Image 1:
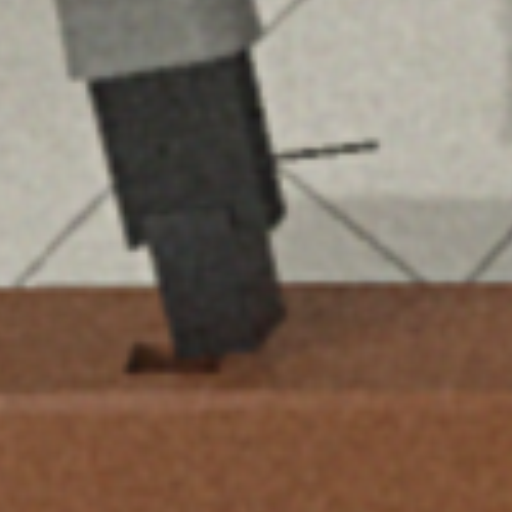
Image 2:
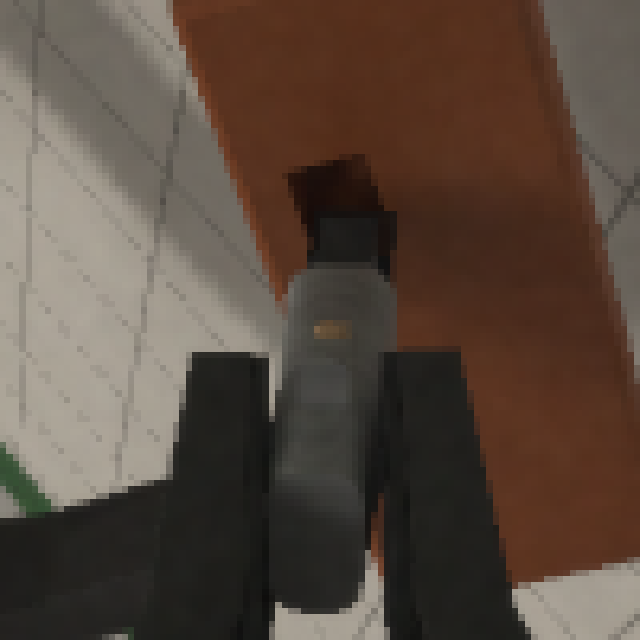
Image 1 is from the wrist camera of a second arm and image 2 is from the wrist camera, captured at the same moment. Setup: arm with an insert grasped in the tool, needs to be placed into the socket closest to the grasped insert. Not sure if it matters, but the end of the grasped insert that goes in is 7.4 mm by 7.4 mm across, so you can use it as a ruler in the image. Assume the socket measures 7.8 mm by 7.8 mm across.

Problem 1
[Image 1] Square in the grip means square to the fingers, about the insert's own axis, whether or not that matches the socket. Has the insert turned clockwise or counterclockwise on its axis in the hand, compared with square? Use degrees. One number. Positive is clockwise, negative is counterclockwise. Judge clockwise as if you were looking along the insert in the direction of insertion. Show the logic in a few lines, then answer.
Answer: Across its tip, its midline runs from (191, 342) to (274, 334)
Square in the fingers, that would run from (191, 342) to (274, 334)
So it's rolled about 0°
Final answer: 0

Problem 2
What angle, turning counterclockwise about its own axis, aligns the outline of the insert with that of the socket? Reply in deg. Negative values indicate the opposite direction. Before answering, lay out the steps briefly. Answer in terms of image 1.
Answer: Across its tip, its midline runs from (191, 342) to (274, 334)
Matched to the socket, that would run from (188, 347) to (276, 330)
So it's rolled about 16° clockwise
Final answer: 16

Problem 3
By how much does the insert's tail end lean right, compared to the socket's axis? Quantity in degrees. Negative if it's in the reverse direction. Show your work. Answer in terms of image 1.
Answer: Tip at (232, 338)
20 mm back along its center line: (177, 106)
If it were straight, that would be at (226, 100)
The difference has a component of 48.7 px left
At about 12.74 px/mm, that's 48.7 / 12.74 = 3.8 mm
Its tail end leans asin(3.8 / 20) = 11° that way, so its tip points right
Final answer: -11
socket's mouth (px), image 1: (175, 357)
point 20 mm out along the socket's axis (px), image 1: (166, 120)
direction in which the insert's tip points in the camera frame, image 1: [0.19, 0.86, 0.47]
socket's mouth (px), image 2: (336, 197)
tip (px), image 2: (355, 245)
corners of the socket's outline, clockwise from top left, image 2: (283, 172), (364, 152), (387, 221), (308, 241)
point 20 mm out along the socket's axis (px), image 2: (337, 315)
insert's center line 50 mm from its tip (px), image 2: (321, 495)
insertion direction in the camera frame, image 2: [0.00, -0.63, 0.78]
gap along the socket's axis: 1.4 mm
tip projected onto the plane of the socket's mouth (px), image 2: (355, 237)
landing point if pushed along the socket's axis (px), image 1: (233, 354)

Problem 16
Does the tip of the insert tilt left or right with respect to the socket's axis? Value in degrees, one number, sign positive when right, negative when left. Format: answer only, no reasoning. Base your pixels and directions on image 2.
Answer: 3

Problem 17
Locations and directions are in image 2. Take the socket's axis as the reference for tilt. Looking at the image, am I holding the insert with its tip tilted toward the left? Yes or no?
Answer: No
